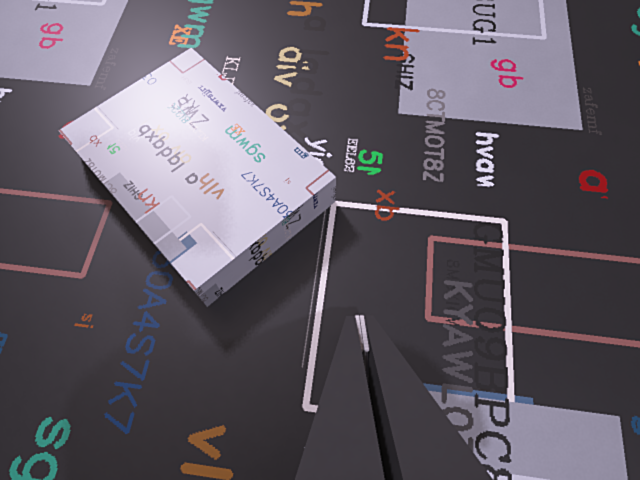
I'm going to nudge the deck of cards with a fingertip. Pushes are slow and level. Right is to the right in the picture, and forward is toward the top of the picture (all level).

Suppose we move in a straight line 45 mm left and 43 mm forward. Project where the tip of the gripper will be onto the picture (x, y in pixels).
(238, 220)

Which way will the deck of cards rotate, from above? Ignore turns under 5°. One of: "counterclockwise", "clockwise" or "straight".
straight
